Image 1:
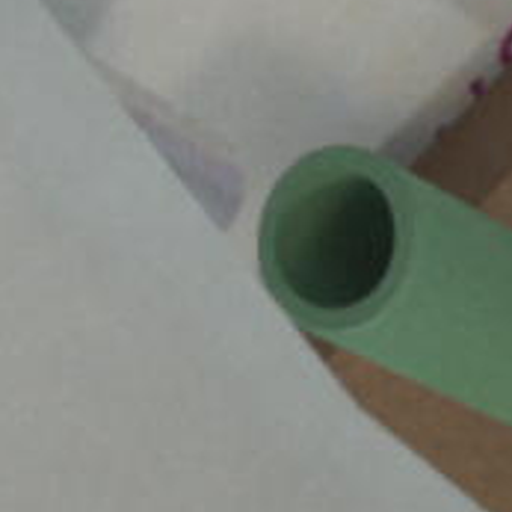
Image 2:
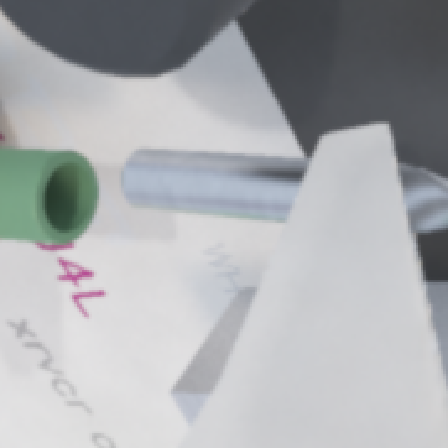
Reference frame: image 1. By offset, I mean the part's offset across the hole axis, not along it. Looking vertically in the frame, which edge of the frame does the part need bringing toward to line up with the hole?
The top edge
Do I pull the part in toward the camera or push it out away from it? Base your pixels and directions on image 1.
Pull it in toward the camera, 3 mm.
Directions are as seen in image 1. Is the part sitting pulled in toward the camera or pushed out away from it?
Pushed out away from the camera, 3 mm.
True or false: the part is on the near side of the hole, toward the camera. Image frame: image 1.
False
